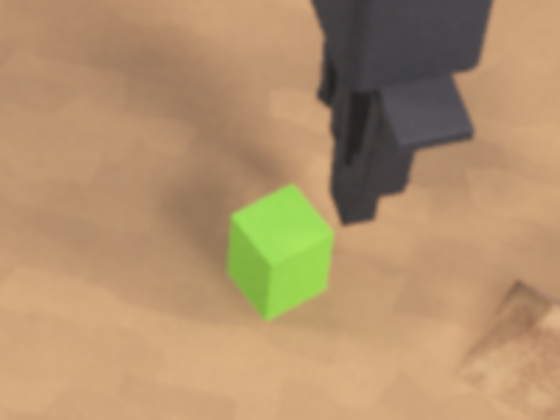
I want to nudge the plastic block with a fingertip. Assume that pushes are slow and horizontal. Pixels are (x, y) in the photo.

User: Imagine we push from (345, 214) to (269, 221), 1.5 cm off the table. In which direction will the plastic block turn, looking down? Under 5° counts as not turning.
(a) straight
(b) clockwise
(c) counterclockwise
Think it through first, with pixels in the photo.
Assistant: In the photo, it goes mostly left.
The center of mass is at (279, 253).
The push's line passes above the center of mass.
Pushing left, above the center of mass, turns it counterclockwise.
Answer: c
